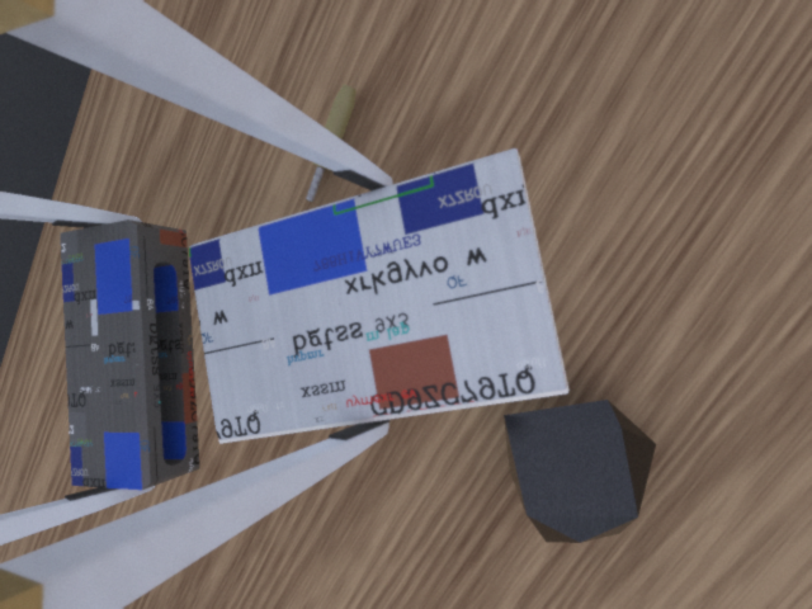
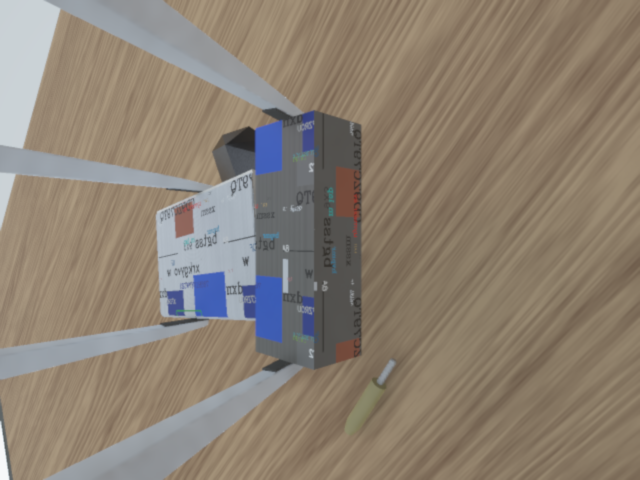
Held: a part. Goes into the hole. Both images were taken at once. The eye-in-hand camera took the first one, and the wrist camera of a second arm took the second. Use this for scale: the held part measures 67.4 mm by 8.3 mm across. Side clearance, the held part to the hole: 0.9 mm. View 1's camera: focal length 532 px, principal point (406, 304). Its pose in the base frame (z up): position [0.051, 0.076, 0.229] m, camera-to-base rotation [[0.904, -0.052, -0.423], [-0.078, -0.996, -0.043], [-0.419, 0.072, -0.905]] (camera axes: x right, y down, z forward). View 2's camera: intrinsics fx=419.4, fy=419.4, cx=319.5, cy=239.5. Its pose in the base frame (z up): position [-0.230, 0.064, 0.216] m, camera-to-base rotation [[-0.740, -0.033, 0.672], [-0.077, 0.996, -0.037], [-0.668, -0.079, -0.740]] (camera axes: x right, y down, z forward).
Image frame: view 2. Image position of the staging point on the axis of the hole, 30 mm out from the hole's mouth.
(236, 231)

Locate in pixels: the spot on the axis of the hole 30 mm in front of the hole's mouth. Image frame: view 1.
(240, 358)

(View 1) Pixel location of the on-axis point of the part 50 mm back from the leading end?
(341, 312)

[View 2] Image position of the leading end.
(263, 244)

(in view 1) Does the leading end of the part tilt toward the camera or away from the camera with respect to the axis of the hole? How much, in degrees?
Toward, 3 degrees

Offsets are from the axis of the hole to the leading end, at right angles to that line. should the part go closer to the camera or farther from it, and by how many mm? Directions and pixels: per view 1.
closer to the camera, 3.6 mm

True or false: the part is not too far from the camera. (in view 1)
False

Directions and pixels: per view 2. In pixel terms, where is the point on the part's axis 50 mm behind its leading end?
(210, 254)

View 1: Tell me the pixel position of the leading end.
(210, 341)

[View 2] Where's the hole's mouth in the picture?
(277, 230)

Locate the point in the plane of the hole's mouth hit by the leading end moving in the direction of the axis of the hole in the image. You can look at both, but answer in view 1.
(177, 344)

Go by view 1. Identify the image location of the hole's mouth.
(170, 362)

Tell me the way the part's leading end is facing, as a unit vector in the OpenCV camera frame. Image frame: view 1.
[-0.92, 0.20, 0.32]

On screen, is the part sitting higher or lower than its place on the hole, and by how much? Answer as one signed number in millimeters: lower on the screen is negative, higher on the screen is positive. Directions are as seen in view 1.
+6.1 mm

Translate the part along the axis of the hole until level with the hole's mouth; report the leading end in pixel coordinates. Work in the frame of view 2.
(284, 244)

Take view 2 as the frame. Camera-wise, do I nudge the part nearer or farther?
nearer

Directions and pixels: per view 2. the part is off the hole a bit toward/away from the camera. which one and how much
away, 3.7 mm
